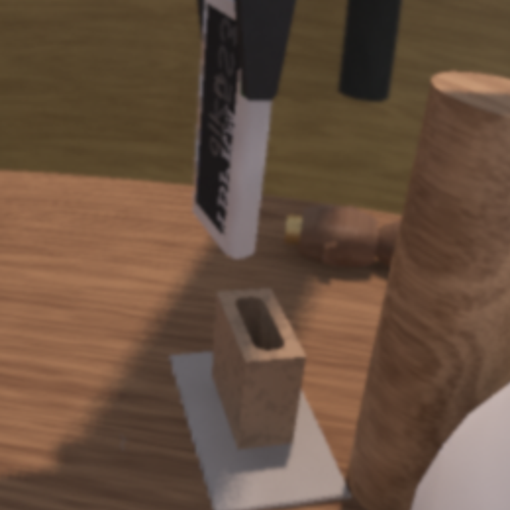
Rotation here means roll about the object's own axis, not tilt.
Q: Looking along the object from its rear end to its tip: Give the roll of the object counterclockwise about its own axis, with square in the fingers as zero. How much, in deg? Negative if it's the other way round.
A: 11
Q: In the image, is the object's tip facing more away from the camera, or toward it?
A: Away
